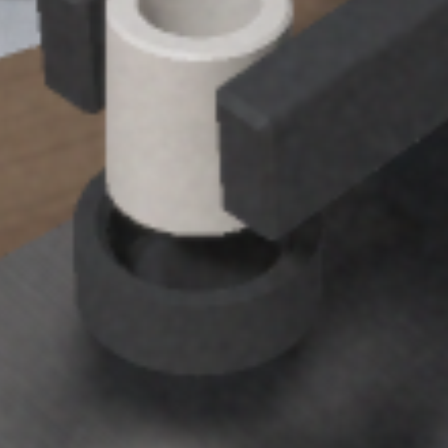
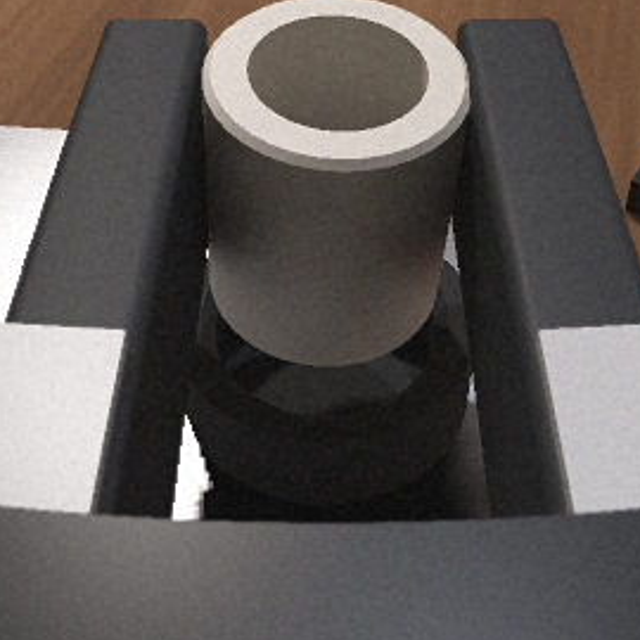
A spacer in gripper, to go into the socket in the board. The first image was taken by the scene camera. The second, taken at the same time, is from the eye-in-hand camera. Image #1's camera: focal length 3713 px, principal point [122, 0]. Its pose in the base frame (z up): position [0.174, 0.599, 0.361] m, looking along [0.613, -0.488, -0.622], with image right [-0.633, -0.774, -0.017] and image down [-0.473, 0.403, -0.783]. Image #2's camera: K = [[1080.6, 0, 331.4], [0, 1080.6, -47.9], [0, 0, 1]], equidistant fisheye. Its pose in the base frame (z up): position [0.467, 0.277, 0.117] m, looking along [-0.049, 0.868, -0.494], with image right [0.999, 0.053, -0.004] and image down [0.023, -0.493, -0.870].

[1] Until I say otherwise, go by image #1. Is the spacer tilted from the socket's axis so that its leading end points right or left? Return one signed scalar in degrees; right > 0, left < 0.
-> -1
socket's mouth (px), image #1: [197, 220]
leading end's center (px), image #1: [197, 179]
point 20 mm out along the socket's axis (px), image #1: [197, 107]
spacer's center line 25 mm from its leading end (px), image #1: [198, 25]
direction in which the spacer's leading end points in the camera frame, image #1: [0.00, 0.83, 0.56]
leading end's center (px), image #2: [324, 274]
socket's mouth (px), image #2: [324, 319]
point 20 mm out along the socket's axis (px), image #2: [323, 188]
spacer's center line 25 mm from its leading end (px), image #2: [336, 99]
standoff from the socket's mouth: 7.4 mm
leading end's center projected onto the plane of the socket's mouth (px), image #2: [324, 318]
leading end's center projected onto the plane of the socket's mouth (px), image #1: [197, 221]

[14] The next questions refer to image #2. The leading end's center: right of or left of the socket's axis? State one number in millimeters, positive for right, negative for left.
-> 0.0

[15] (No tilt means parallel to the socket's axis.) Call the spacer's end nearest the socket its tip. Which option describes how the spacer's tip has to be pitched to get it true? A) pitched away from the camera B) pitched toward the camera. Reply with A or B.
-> B
